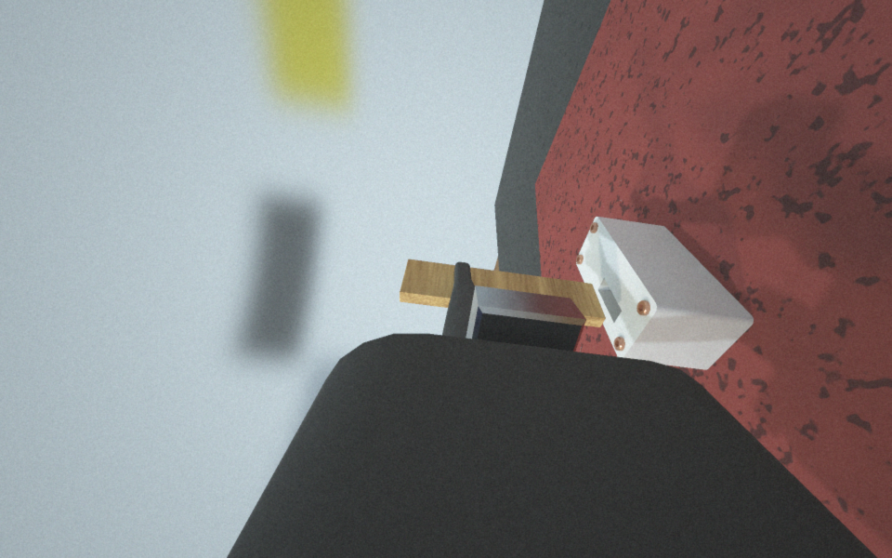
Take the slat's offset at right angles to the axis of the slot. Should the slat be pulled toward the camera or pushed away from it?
pushed
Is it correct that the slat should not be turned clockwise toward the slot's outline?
Yes
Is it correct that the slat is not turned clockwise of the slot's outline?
No
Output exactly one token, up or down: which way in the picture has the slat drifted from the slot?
down
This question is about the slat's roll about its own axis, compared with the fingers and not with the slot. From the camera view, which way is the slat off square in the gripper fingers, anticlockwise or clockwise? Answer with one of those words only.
clockwise
